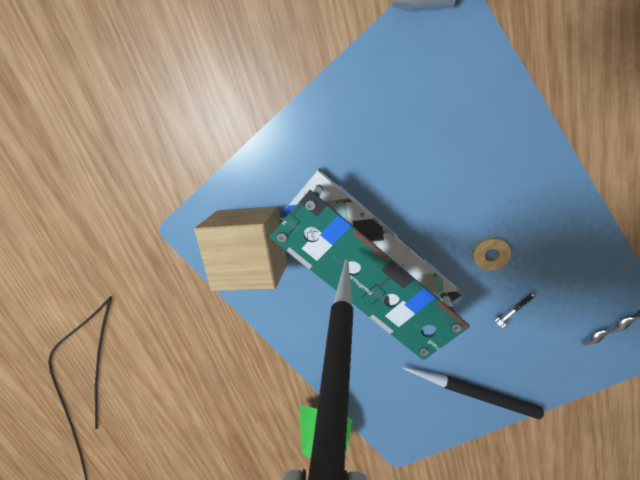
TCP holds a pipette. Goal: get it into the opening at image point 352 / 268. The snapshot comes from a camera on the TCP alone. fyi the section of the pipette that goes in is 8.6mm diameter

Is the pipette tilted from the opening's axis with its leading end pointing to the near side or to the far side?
near side
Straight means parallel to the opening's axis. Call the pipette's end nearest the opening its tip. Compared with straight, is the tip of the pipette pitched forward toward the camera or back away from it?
The tip is pitched forward toward the camera.
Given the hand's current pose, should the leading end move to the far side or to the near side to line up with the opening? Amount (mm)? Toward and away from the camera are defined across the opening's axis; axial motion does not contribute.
far side, 12 mm
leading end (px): (346, 260)
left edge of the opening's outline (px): (344, 267)
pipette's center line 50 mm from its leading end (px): (339, 336)
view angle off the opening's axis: 28°
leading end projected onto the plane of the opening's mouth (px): (348, 249)
